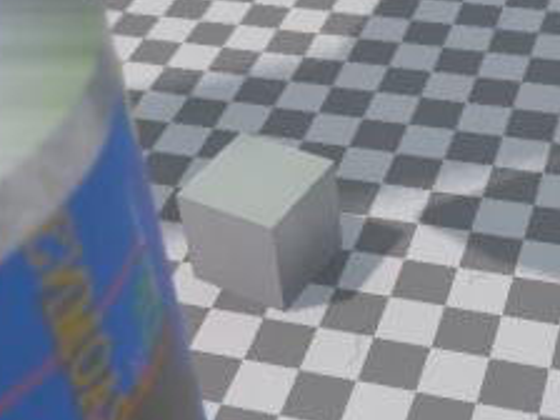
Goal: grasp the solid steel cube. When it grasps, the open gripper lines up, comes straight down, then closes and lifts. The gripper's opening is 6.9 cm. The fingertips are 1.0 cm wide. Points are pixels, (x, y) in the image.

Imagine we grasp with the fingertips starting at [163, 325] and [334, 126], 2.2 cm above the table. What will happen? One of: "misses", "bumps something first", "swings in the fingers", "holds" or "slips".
holds
